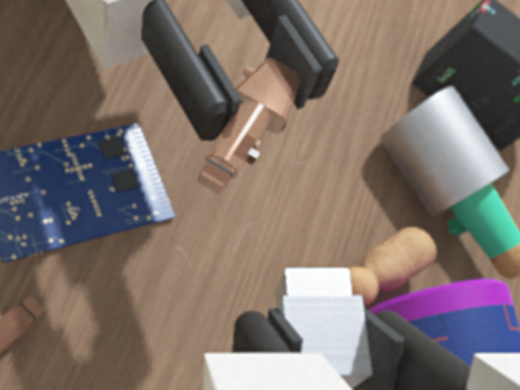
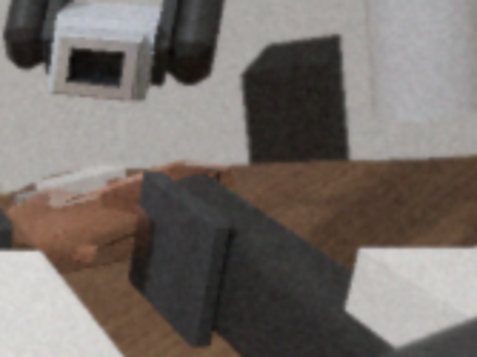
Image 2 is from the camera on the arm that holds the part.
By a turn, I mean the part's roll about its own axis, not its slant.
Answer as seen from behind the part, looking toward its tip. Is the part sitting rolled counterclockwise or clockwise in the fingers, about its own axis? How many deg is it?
10° counterclockwise
